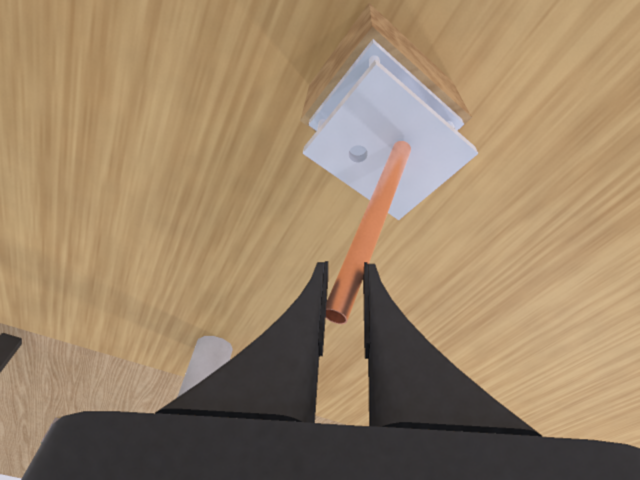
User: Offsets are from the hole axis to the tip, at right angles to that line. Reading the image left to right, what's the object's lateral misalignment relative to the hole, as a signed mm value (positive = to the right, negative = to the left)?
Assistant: +19.7 mm

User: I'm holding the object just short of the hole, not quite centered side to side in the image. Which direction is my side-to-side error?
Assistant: Rightward.

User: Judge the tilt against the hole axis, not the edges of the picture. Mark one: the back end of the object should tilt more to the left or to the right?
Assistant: right

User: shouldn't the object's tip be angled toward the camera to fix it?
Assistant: no
